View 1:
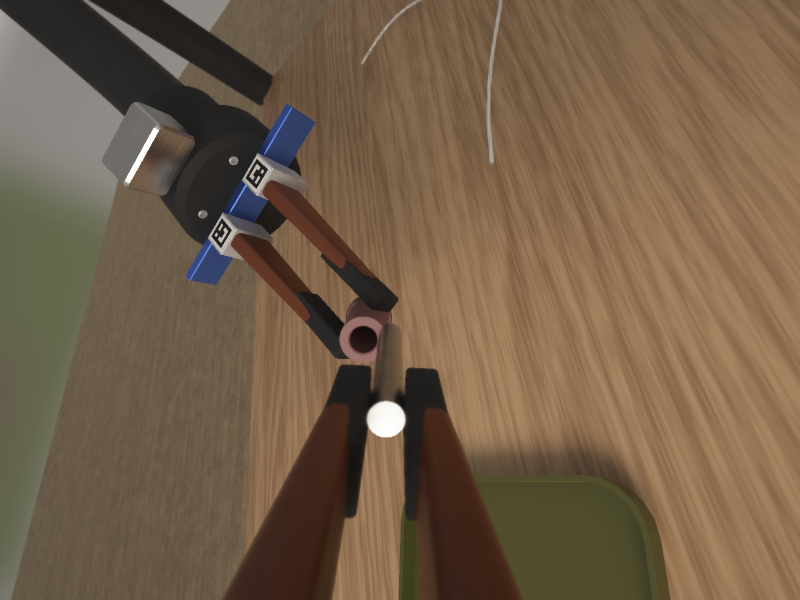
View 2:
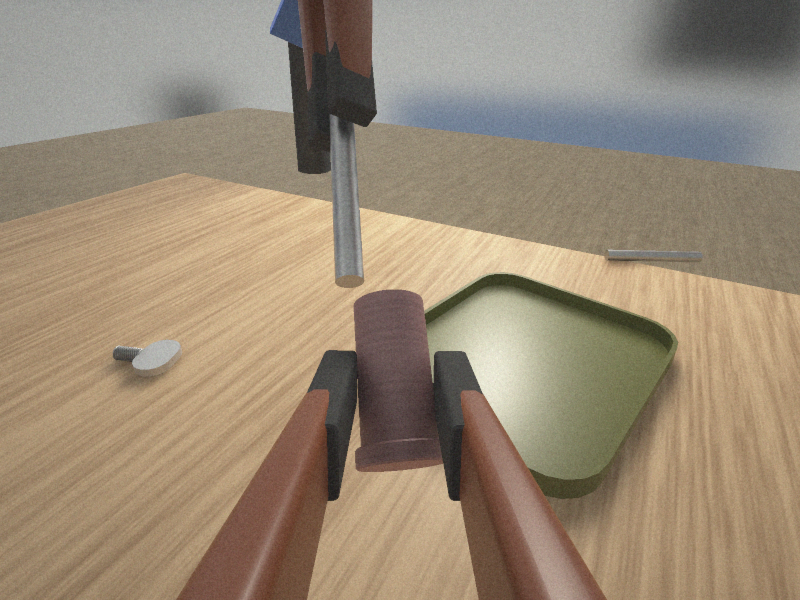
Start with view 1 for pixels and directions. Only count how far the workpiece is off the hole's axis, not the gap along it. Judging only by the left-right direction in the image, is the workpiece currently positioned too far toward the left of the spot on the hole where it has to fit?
No
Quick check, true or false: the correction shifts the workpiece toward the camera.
False
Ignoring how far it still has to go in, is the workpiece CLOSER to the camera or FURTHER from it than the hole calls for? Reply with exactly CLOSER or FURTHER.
CLOSER
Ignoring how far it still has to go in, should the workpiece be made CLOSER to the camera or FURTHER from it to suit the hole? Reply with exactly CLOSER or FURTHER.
FURTHER
